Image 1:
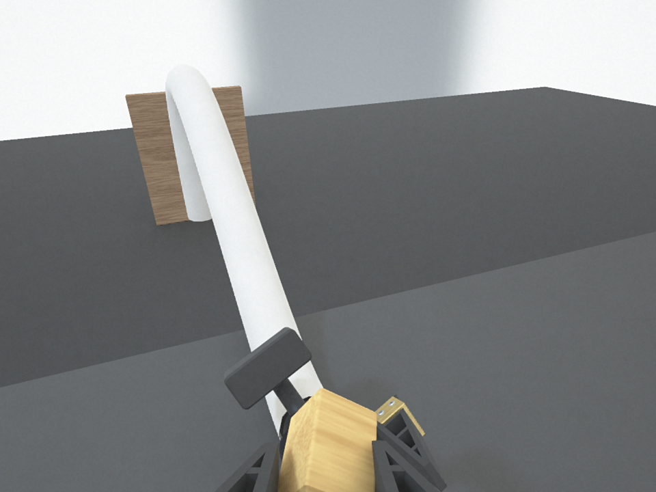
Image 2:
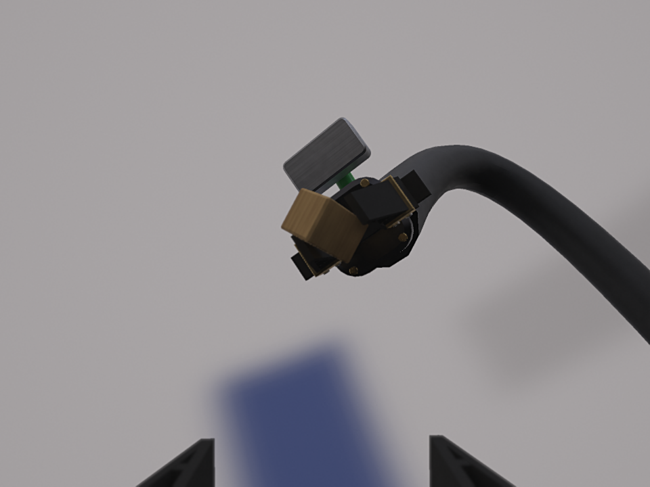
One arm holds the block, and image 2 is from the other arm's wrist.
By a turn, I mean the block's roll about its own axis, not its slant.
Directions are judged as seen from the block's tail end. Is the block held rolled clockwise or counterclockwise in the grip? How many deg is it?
clockwise, 30°

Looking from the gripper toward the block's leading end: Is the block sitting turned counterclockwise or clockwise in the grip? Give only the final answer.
clockwise

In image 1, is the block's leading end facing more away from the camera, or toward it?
away

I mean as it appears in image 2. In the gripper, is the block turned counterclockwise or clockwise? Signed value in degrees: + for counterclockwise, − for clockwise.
30

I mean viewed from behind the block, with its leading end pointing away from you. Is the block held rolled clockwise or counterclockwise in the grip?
clockwise
